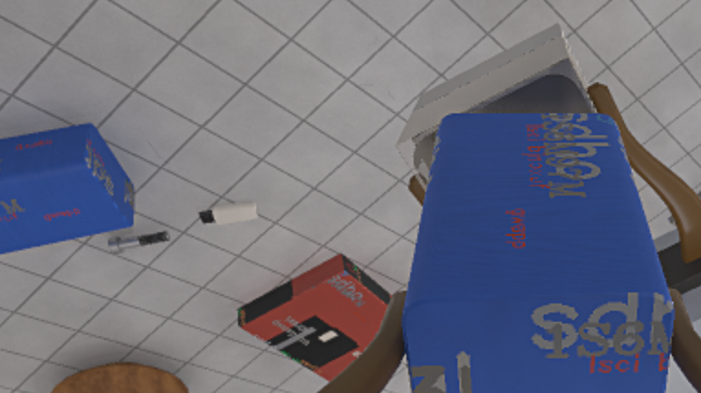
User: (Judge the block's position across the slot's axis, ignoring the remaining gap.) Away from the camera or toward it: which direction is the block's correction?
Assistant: Away from the camera.
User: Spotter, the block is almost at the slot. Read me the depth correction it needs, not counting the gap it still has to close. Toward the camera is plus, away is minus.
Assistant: -4.1 mm
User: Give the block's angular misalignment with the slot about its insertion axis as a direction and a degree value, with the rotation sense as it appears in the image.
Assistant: clockwise 27.5 deg
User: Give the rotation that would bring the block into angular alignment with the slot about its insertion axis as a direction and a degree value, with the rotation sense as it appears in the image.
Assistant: anticlockwise 27.5 deg
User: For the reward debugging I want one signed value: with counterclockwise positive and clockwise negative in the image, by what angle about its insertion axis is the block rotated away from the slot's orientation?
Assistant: -27.5°
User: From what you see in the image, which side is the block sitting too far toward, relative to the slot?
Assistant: The right
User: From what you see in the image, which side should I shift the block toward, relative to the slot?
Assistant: The left
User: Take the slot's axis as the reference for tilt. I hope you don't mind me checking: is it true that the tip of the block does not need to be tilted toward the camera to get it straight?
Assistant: Yes
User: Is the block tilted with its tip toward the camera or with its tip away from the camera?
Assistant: It's tilted 7.1° with its tip toward the camera.
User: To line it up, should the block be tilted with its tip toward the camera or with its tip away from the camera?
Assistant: Tilt it 7.1° with its tip away from the camera.
